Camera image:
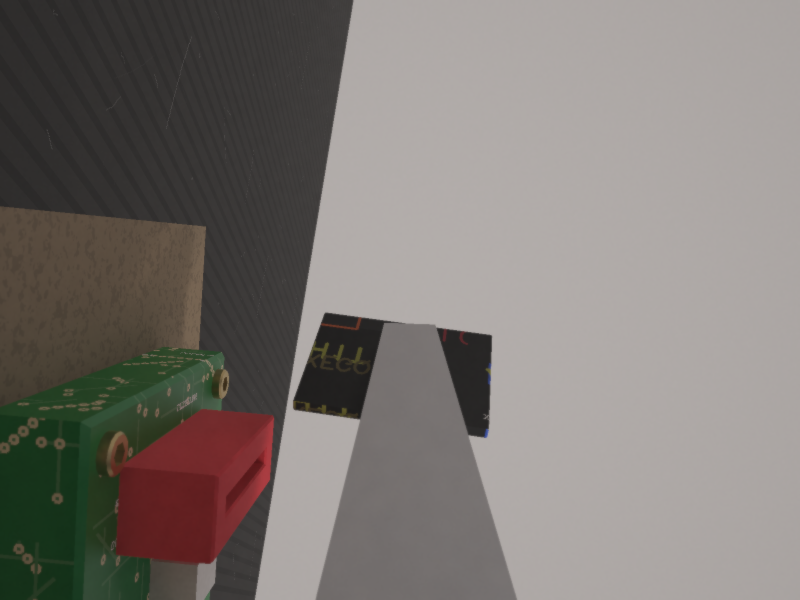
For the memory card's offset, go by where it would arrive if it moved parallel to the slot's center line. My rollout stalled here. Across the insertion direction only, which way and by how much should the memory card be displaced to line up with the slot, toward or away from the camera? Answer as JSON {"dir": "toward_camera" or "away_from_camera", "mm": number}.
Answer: {"dir": "toward_camera", "mm": 6}
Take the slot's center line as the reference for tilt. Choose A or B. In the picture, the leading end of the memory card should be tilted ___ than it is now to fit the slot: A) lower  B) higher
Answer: A
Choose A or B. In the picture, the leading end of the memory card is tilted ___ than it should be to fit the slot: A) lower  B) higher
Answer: B
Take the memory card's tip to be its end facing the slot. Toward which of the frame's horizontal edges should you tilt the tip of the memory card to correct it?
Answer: Toward the bottom edge
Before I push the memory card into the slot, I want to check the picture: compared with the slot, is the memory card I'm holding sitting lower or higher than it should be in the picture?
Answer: higher
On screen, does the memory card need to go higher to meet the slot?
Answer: No
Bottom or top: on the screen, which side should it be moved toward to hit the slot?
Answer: bottom
